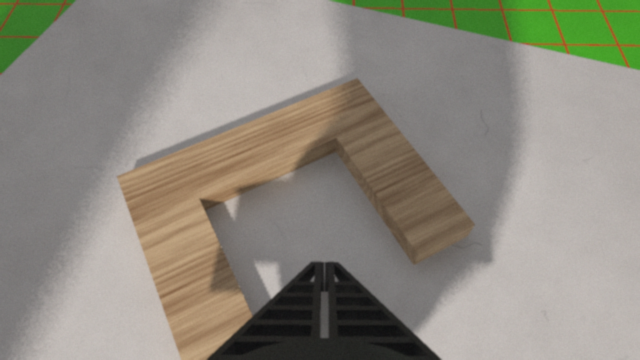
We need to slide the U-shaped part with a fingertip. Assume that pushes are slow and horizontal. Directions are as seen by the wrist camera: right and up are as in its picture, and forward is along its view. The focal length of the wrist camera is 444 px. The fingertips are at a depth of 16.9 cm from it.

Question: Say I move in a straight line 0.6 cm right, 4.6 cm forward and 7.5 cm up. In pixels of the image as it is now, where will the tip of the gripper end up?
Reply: (336, 94)

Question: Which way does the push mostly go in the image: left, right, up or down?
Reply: up

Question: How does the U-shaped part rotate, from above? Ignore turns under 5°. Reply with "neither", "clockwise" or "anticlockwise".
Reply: anticlockwise

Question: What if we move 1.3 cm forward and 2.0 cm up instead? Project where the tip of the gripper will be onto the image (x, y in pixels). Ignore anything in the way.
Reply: (324, 211)

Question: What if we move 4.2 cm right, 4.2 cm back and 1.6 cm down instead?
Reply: (472, 350)

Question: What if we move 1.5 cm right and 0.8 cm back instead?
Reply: (366, 271)

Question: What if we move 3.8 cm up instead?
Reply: (324, 168)

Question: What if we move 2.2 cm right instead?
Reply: (381, 266)
